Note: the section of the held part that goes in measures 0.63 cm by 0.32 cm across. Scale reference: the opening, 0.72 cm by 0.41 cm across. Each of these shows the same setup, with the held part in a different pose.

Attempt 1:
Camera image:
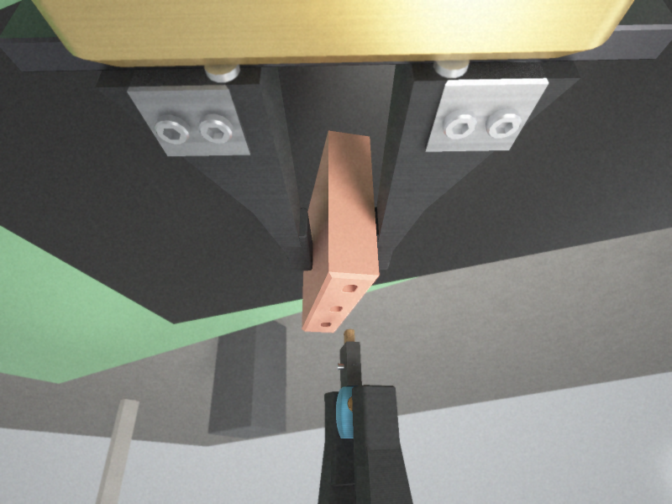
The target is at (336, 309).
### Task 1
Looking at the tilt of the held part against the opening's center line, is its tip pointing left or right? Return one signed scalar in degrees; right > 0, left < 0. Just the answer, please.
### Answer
0

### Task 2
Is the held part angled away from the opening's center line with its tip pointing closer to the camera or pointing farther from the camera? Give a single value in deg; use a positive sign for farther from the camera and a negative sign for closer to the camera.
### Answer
1

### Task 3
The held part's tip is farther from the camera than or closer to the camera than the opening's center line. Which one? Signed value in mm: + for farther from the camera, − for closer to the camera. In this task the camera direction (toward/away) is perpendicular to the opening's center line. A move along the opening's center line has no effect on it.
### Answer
1.0

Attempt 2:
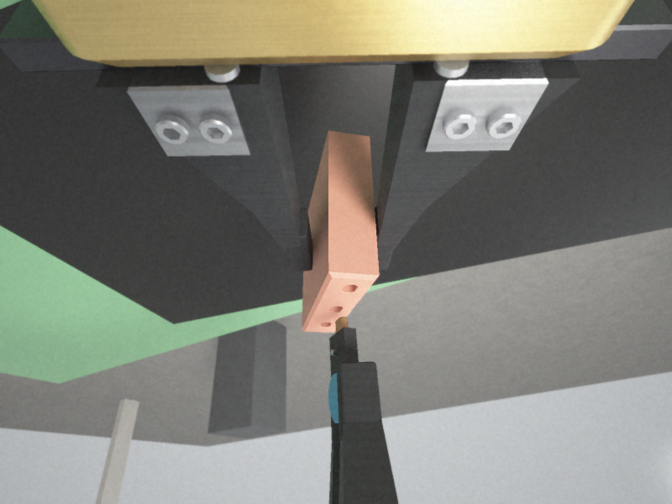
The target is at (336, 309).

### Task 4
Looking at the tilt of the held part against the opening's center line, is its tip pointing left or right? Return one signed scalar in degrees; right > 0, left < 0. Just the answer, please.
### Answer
-2

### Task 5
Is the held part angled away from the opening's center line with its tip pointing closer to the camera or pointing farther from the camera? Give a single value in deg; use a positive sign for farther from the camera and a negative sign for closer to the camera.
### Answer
4

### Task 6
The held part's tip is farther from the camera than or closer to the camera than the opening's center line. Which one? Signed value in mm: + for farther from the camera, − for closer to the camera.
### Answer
2.0

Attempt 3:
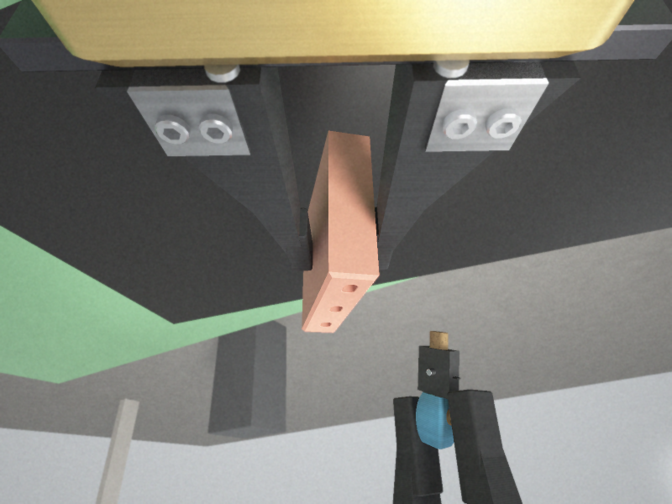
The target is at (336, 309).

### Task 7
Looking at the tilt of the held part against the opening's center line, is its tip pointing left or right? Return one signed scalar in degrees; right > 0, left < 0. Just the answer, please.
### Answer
6

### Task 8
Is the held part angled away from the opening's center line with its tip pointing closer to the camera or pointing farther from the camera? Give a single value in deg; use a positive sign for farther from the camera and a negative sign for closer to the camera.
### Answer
-19

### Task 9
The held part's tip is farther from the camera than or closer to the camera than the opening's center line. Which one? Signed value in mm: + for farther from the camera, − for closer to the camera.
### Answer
-7.1

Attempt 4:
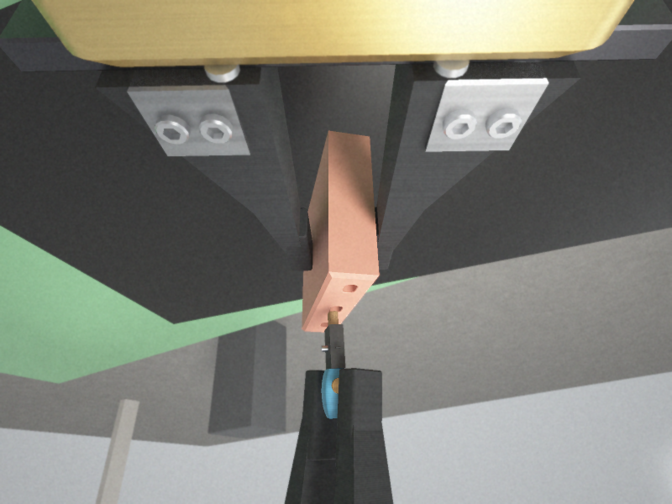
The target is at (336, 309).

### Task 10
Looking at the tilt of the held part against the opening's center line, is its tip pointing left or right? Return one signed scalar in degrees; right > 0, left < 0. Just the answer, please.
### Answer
-2

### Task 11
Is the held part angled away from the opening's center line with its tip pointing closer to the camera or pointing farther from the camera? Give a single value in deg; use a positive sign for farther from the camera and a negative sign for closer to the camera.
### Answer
-6

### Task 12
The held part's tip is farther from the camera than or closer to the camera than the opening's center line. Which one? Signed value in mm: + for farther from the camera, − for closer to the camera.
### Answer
-2.5

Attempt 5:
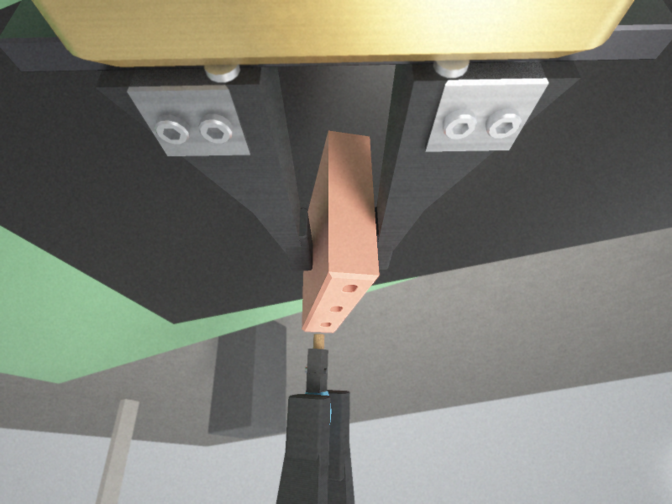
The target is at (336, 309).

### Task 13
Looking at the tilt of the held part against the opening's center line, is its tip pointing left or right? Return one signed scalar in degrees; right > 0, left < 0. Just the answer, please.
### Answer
2

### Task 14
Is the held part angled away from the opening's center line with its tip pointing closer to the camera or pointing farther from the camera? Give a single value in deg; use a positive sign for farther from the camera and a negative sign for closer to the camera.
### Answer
-10

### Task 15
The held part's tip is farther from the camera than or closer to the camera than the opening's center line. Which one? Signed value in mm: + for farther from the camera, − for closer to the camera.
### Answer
2.6

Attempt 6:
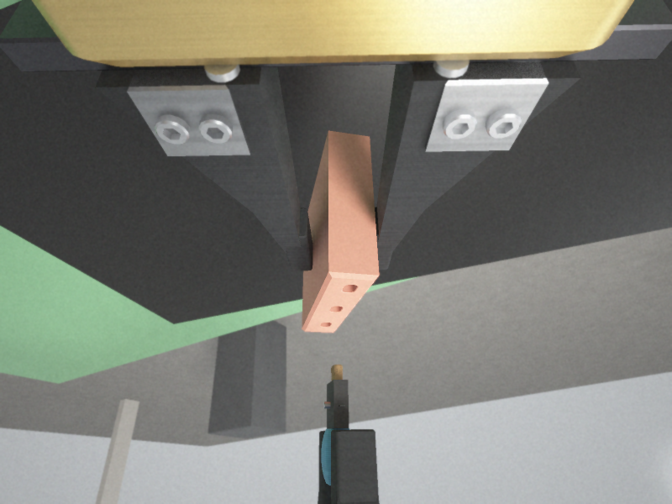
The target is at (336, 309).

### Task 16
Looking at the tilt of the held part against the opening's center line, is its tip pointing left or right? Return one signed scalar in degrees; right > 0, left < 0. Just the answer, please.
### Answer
0

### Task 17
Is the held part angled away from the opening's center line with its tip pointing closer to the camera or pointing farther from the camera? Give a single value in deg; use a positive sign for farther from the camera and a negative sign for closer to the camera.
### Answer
0

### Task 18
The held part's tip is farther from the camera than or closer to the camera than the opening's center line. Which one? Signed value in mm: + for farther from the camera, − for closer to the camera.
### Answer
0.0

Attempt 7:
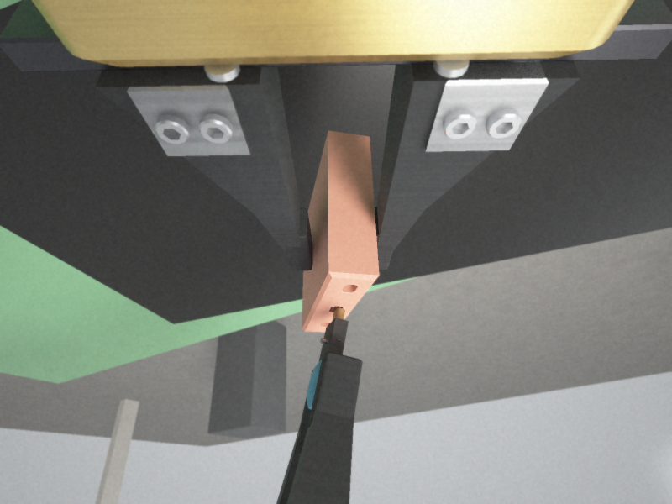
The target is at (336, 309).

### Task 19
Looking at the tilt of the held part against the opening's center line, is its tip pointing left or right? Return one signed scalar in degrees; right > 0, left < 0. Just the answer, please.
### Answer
11

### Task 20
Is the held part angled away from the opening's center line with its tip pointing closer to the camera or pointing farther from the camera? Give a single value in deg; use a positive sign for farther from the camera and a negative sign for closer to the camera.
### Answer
5

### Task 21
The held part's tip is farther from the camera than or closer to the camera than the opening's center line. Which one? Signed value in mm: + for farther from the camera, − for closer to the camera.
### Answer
0.2

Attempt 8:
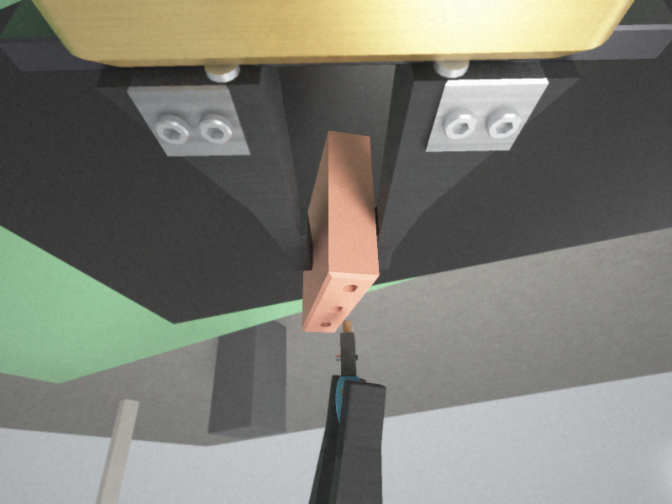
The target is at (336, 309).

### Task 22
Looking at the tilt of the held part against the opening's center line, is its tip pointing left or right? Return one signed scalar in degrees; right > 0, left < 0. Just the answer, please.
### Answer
-1

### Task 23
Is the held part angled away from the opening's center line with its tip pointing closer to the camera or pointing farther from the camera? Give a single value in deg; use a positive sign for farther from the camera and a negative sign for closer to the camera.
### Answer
1

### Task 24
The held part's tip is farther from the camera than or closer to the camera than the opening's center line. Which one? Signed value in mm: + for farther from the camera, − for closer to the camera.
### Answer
1.7
